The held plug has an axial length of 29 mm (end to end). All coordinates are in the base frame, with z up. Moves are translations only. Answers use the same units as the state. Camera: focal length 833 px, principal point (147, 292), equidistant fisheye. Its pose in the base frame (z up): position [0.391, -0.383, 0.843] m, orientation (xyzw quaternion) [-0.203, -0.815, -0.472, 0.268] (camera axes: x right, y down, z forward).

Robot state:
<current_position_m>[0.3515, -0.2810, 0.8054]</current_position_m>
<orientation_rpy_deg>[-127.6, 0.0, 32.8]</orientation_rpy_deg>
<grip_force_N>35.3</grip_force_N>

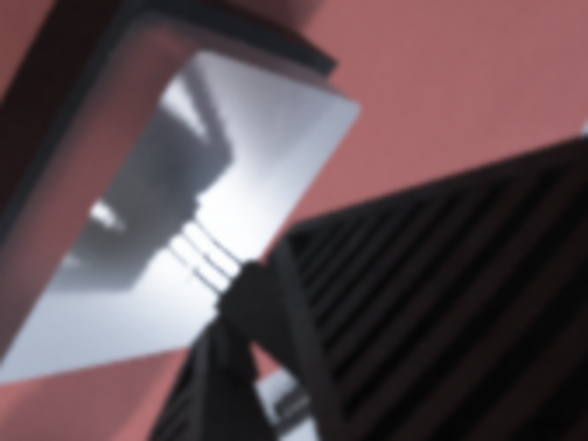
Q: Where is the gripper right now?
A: [0.3515, -0.2810, 0.8054]
